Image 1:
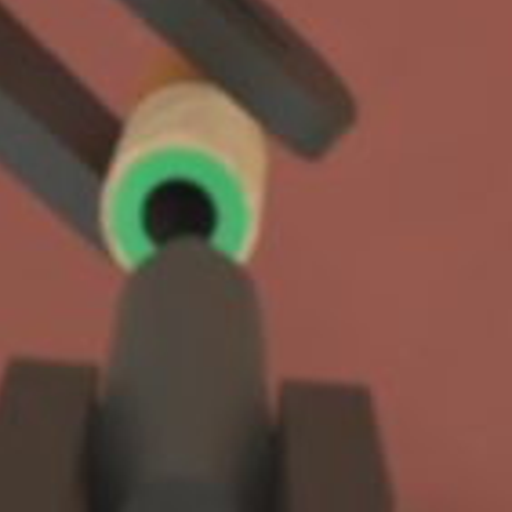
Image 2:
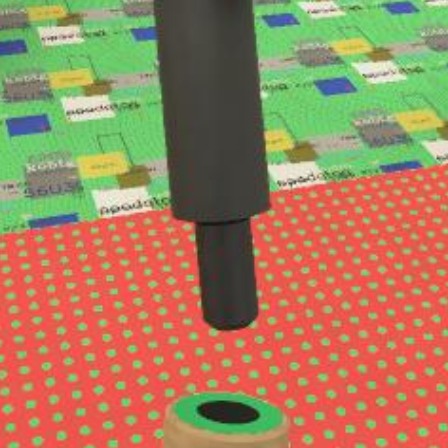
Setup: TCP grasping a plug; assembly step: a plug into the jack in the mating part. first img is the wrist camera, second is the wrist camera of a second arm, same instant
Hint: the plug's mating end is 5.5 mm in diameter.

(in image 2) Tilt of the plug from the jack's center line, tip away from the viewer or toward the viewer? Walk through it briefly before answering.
If it were straight, the plug would be seen about 75° from end-on
It's seen about 72° from end-on
Its rear end leans 75 - 72 = 3° toward the viewer, so its tip points away from the viewer
=> away

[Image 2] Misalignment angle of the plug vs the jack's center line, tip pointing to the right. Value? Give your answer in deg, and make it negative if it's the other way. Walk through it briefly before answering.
Tip at x=231, y=324
30 mm back along its center line: x=204, y=15
If it were straight, that would be at x=257, y=15
The difference has a component of 53.0 px to the left
At about 10.21 px/mm, that's 53.0 / 10.21 = 5.2 mm
Its rear end leans asin(5.2 / 30) = 10° that way, so its tip points to the right
=> 10

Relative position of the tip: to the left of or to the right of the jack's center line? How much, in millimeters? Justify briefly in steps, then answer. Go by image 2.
Tip at x=231, y=324, jack at x=228, y=412
Gap along the axis ≈ 7.7 mm
Pushed straight in, it lands at x=224, y=405
Its miss has a component of 3.9 px to the left
Scale that way ≈ 10.5 px/mm
Offset = 3.9 / 10.5 = 0.4 mm
=> 0.4 mm left

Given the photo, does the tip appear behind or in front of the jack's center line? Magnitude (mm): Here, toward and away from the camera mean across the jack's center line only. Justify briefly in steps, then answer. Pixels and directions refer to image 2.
Image 2: tip at x=231, y=324, jack at x=228, y=412
Image 1: tip at x=190, y=274, jack at x=179, y=216
Let g be the gap along the axis, d the offset away from image 2's camera, and s the offset to the right in image 2
s ≈ -0.4 mm
In image 2 it looks 7.8 mm out along the axis: 0.94 g + 0.33 d = 7.8
In image 1 it looks 1.7 mm across the axis (right is positive): 0.87 d - 0.49 s = 1.7
Solving: g = 7.7 mm, d = 1.7 mm
=> 1.7 mm behind
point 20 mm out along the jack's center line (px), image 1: x=148, y=343
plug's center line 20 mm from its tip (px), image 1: x=186, y=364
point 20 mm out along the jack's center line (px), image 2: x=246, y=199
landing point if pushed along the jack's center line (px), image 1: x=199, y=229
